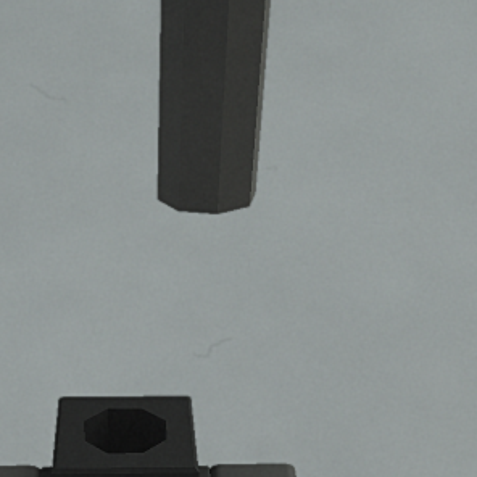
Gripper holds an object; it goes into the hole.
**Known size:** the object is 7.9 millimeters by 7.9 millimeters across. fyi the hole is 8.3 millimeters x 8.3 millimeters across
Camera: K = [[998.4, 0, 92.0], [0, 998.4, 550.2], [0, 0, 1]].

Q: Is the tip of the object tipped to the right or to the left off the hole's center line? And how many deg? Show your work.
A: Tip at (206, 196)
10 mm back along its center line: (212, 70)
If it were straight, that would be at (212, 70)
The difference has a component of 0.0 px to the left
At about 12.69 px/mm, that's 0.0 / 12.69 = 0.0 mm
Its back end leans asin(0.0 / 10) = 0° that way
=> 0 deg
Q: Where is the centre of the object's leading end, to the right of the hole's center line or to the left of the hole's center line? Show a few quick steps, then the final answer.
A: Tip at (206, 196), hole at (124, 430)
Gap along the axis ≈ 23.3 mm
Pushed straight in, it lands at (195, 428)
Its miss has a component of 70.5 px to the right
Scale that way ≈ 9.98 px/mm
Offset = 70.5 / 9.98 = 7.1 mm
=> Right
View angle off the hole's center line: 58 deg
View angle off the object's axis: 71 deg
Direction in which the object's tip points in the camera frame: [0.02, 0.78, 0.63]
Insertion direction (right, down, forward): [0.02, 0.77, 0.63]
